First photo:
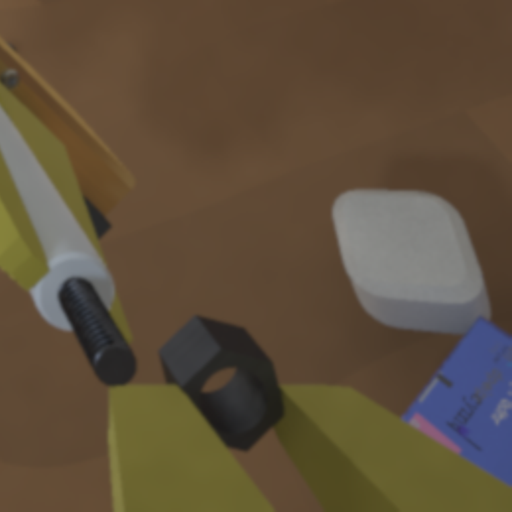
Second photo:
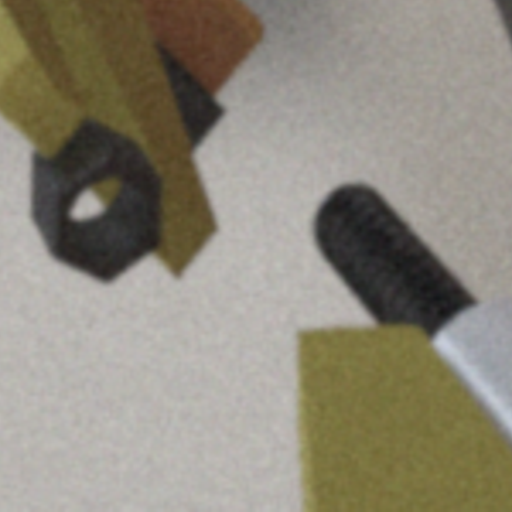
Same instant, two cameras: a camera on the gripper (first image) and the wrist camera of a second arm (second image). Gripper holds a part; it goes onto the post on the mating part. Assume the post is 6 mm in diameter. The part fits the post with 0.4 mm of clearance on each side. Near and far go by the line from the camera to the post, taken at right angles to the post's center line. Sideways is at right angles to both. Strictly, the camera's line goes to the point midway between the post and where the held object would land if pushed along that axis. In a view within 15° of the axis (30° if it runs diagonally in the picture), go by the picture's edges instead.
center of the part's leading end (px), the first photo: (205,361)
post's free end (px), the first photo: (116,366)
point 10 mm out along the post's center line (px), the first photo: (152,433)
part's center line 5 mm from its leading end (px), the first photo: (233,399)
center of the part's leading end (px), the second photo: (109,221)
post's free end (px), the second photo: (348,222)
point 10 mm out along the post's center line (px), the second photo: (268,128)
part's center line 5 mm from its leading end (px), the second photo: (84,179)
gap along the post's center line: 17.9 mm
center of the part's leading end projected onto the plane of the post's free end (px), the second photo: (223,409)
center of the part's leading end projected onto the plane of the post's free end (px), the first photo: (130,255)

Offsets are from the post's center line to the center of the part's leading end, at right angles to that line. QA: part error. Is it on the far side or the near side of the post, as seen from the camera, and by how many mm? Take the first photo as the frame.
Near side, 11.8 mm

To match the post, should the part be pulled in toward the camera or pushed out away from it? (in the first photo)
Pushed out

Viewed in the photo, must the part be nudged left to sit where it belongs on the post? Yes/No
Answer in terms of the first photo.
Yes

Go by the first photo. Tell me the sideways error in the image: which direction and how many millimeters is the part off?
Right, 9.4 mm
